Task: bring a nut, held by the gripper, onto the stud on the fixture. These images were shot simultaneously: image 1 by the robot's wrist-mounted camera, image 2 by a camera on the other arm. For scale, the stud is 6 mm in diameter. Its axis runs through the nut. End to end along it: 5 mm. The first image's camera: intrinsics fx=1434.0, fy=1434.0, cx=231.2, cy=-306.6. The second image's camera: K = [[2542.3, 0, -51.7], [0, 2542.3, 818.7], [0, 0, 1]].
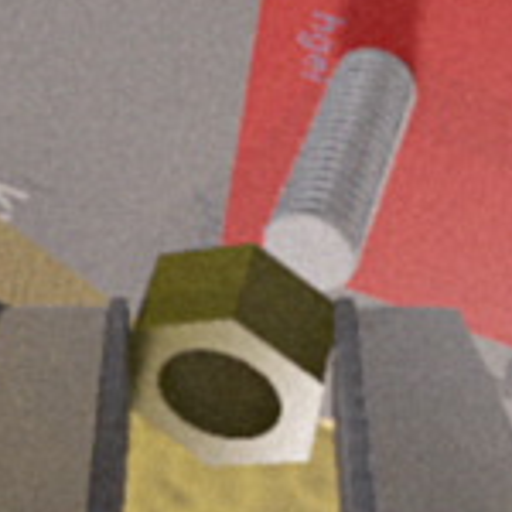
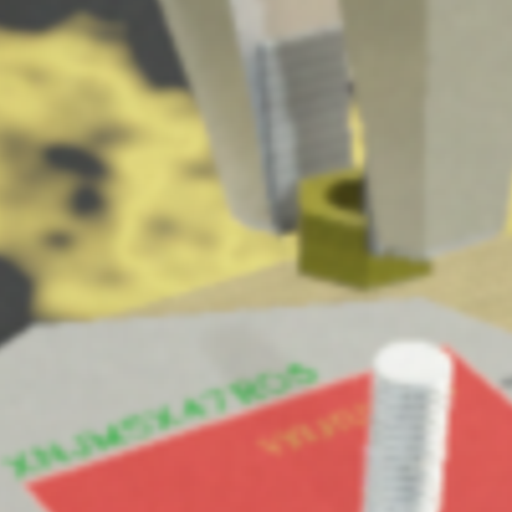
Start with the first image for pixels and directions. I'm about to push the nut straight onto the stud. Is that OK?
No. Tilt the nut's tail end 6° left and 3° to the near side, pivoting on its leading end. Shift the nut 2.1 mm right and 5.8 mm to the far side. Then push it straight on.
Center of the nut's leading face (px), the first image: (244, 311)
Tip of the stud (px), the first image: (308, 253)
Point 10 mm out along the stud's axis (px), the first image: (258, 381)
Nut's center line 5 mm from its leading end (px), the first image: (220, 393)
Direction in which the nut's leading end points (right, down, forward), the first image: [0.24, -0.44, 0.86]
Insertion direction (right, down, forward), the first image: [0.32, -0.35, 0.88]
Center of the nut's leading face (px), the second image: (362, 261)
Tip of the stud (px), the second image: (412, 362)
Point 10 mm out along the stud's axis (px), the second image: (422, 248)
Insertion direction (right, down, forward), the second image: [0.05, 0.72, 0.69]
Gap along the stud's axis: 11.4 mm
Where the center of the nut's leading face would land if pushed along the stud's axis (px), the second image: (353, 392)
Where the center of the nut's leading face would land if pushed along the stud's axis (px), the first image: (304, 169)
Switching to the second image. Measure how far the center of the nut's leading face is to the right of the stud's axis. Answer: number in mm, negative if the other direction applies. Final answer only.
-4.3
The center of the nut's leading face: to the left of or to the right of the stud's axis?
Left
